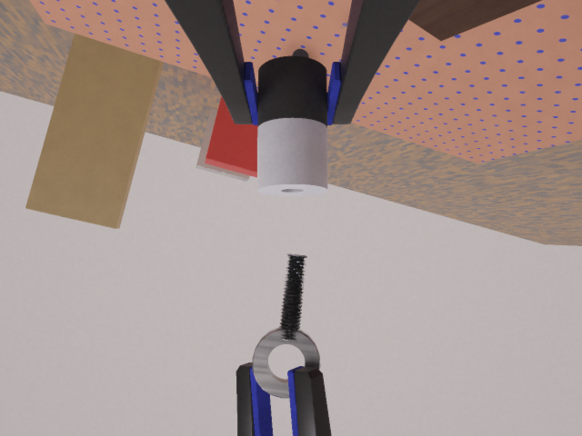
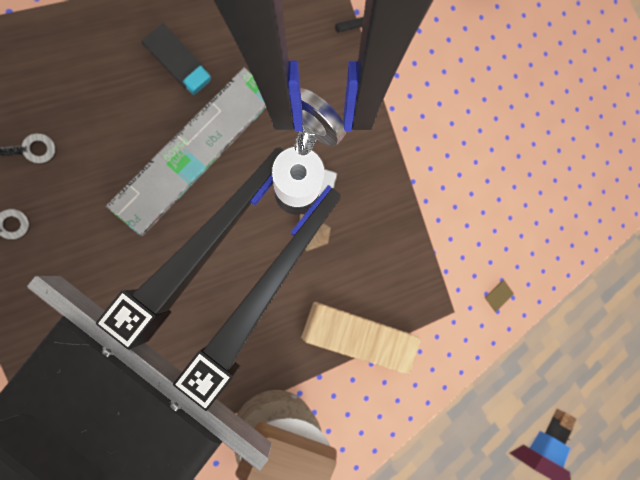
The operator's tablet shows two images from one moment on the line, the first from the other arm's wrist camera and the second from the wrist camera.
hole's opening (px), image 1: [292, 190]
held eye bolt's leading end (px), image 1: [297, 254]
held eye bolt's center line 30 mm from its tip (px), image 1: [286, 364]
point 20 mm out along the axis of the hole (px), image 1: [292, 263]
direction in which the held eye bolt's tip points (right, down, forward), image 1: [0.10, -0.99, 0.09]
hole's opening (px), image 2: [298, 171]
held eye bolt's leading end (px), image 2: [302, 147]
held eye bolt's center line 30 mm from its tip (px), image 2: [315, 117]
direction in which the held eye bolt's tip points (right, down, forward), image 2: [-0.16, 0.07, 0.98]
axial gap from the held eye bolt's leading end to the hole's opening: 17.4 mm
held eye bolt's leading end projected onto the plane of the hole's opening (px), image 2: [301, 162]
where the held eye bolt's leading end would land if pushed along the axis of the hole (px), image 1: [297, 193]
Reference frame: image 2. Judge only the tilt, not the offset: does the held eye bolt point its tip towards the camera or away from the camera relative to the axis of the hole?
away
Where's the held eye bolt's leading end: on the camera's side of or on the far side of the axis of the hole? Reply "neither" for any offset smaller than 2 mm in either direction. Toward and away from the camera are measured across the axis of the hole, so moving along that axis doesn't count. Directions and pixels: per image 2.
far side
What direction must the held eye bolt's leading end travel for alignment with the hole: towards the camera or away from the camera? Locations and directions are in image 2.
towards
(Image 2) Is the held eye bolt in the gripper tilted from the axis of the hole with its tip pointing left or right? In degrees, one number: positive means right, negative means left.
-5
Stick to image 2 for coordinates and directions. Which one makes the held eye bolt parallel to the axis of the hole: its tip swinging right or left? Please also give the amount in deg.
right, 5°
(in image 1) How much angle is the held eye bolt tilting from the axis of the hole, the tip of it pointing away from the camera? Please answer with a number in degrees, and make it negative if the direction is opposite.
-1
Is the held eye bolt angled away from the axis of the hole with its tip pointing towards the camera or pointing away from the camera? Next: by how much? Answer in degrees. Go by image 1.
towards, 1°
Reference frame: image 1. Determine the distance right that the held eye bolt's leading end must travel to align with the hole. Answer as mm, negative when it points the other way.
-1.3
